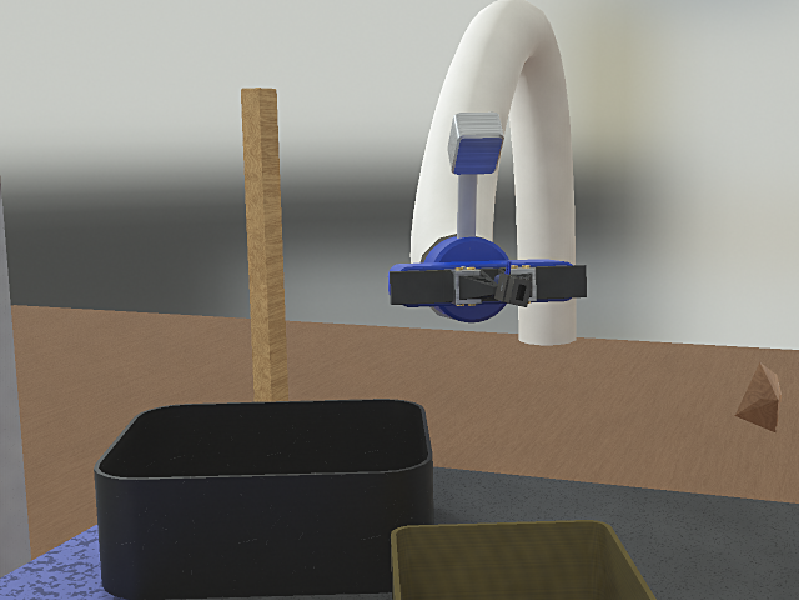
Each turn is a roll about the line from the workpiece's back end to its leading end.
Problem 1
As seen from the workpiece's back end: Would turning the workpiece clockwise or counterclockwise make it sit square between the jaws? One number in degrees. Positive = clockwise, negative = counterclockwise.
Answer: +14

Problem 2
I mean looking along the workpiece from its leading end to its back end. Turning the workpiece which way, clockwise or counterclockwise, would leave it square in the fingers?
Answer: Counterclockwise

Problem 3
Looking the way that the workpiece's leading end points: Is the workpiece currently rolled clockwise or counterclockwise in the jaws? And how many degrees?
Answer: Counterclockwise, 14°
